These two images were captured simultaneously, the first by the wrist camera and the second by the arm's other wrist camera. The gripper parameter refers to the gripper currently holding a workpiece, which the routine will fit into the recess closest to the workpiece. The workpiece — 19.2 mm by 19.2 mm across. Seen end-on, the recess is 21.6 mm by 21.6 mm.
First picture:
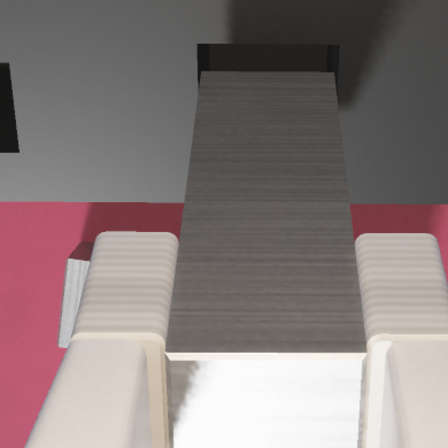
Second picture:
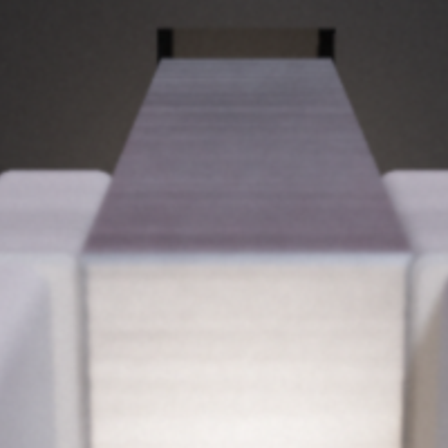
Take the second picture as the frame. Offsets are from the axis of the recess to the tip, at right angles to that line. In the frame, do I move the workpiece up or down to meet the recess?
up
